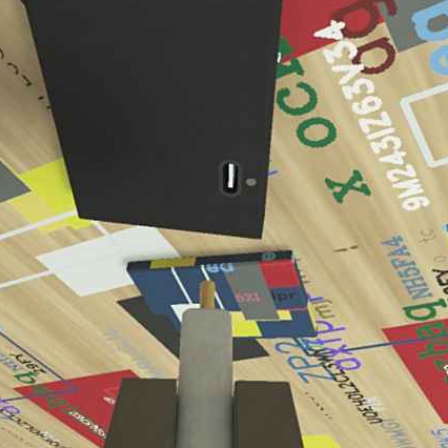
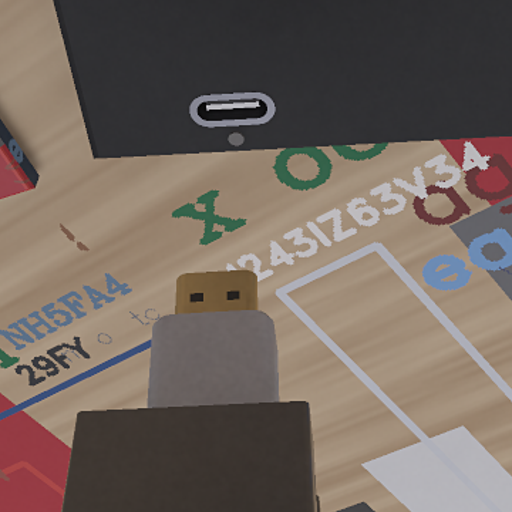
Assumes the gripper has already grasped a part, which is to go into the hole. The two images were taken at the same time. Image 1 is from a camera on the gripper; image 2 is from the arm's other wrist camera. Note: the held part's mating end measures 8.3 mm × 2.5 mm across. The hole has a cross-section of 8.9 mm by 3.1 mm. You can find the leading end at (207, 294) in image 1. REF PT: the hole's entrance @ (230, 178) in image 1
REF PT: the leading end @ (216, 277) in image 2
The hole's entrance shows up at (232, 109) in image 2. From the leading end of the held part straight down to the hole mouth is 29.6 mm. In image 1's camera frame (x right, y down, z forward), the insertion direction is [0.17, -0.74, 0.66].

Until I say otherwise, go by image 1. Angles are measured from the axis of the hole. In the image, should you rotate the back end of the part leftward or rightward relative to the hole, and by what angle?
Leftward, 8°
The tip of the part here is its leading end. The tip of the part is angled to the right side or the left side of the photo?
It is angled to the left side.
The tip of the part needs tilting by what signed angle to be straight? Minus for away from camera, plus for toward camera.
+4°
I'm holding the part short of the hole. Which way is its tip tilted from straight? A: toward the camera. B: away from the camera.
B
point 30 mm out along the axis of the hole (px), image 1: (207, 298)
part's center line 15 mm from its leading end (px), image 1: (205, 370)
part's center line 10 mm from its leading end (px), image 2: (215, 361)
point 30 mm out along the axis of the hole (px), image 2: (210, 280)
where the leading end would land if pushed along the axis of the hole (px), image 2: (236, 109)
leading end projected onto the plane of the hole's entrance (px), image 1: (230, 176)
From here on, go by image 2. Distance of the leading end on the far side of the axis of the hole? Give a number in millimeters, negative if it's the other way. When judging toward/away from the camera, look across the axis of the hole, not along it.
-0.1
